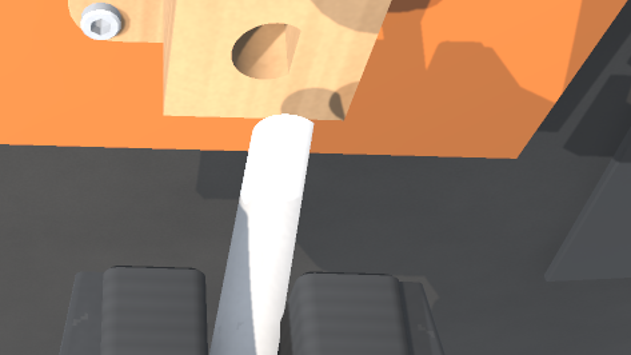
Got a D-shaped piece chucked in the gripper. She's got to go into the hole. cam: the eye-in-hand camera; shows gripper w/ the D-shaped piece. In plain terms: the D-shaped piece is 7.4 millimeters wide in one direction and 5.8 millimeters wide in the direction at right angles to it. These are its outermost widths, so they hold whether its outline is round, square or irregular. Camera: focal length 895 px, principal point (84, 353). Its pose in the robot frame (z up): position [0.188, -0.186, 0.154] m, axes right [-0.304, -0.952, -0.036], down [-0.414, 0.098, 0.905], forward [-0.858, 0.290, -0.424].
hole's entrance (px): (270, 52)
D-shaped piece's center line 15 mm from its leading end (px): (266, 258)
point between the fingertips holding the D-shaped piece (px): (230, 342)
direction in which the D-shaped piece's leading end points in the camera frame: [0.23, -0.88, 0.41]
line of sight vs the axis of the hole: 47°
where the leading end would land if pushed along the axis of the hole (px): (281, 60)
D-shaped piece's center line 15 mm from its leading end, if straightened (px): (296, 261)
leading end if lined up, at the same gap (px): (275, 130)
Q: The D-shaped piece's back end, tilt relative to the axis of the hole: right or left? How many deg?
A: 11° left
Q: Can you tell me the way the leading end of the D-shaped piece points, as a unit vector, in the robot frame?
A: [-0.05, -0.19, -0.98]
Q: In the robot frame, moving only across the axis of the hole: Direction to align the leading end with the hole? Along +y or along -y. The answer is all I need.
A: +y
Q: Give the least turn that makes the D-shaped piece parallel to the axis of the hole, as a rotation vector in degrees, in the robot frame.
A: [11, -3, 0]
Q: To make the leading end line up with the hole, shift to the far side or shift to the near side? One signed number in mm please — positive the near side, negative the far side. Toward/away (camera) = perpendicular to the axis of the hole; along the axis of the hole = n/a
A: 1.5
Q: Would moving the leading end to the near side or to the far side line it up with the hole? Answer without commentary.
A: near side
